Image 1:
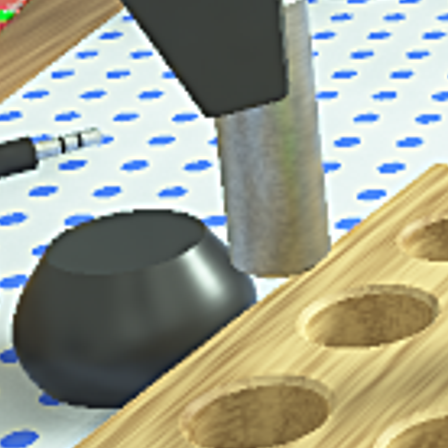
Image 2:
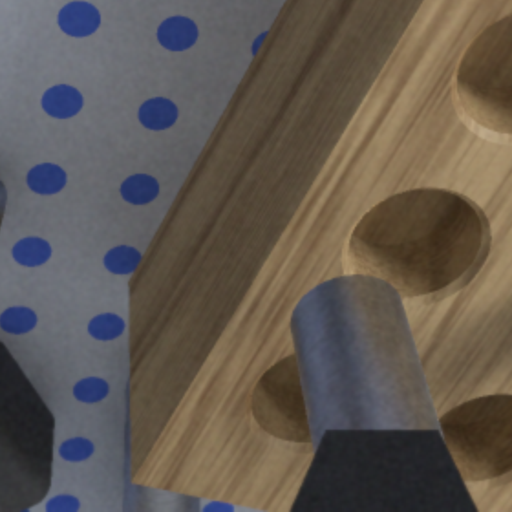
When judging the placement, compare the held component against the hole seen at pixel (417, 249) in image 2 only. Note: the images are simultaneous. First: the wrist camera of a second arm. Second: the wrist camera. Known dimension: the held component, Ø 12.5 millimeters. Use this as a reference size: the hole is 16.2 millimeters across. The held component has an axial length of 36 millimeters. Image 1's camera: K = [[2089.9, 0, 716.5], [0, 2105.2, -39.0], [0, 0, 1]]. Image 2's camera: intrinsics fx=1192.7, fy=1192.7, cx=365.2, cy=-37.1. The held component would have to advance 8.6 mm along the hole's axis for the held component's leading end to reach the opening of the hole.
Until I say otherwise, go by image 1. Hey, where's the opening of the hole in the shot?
(368,315)
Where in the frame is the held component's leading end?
(281,259)
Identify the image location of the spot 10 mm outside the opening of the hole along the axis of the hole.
(361,242)
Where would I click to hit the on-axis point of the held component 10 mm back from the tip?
(273,186)
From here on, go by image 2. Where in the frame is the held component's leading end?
(345,310)
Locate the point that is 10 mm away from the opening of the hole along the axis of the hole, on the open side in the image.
(437,309)
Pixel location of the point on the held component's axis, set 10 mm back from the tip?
(363,382)
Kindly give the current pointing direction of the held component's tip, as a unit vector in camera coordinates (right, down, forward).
[-0.20, -0.48, 0.85]
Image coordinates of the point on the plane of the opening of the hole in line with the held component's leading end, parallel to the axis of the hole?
(332,258)
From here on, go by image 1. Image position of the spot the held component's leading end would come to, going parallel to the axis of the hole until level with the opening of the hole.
(288,322)
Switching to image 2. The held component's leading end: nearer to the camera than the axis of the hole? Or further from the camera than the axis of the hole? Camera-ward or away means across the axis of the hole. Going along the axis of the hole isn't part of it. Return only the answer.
nearer
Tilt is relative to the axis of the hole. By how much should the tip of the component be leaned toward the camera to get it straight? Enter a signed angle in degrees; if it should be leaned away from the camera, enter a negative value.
-2°
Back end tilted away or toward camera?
away
